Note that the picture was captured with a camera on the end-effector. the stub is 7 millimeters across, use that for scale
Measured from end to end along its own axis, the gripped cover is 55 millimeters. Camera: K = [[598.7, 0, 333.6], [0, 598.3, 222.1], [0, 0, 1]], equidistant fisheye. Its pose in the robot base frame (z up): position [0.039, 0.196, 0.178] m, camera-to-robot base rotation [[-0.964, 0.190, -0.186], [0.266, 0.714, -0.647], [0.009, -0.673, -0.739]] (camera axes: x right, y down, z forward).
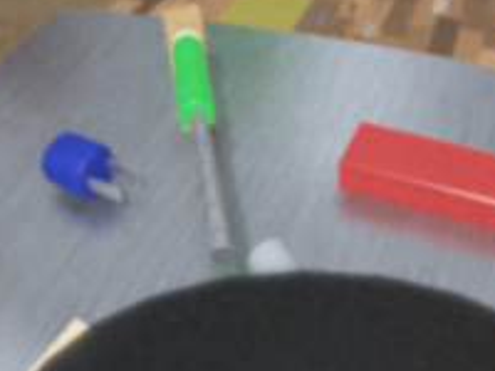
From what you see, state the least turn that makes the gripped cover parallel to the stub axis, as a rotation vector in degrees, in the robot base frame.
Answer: [-1, 0, -16]
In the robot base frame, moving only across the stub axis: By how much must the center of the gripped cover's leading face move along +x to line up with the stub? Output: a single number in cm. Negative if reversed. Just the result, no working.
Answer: 1.22
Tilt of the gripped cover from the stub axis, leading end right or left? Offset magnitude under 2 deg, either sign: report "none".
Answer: Left
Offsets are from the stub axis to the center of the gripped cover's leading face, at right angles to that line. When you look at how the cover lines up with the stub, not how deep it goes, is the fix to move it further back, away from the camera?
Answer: Yes
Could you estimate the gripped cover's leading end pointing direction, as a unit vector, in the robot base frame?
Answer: [0.28, -0.96, -0.01]
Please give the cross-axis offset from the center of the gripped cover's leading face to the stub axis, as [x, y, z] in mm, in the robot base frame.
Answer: [12.2, 0.0, -3.3]
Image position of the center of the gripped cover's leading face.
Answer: (266, 255)
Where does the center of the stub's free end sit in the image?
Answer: (222, 255)
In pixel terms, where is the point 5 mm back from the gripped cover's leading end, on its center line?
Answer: (275, 267)
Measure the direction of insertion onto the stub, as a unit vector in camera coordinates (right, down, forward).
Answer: [-0.27, -0.71, 0.65]
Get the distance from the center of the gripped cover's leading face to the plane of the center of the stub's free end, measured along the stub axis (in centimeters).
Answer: 0.58
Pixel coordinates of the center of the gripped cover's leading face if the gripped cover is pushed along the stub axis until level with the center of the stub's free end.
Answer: (262, 239)
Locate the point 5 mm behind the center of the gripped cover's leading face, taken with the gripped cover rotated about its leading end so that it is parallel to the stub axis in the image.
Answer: (270, 268)
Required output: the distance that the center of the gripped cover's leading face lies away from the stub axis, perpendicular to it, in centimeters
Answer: 1.27
